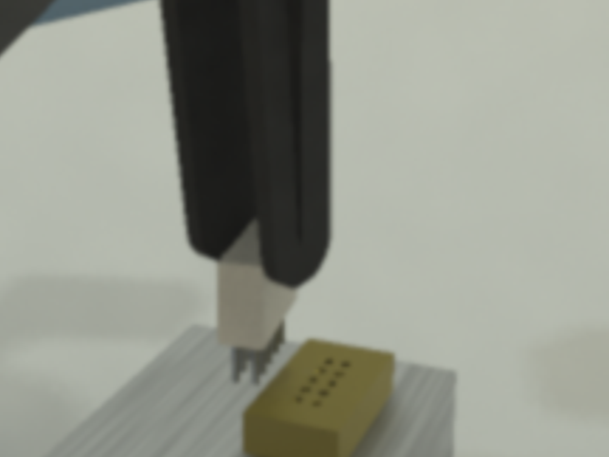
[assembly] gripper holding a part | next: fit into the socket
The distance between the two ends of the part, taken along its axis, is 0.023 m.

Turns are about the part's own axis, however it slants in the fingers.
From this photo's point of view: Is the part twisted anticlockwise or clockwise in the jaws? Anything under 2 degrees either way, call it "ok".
anticlockwise
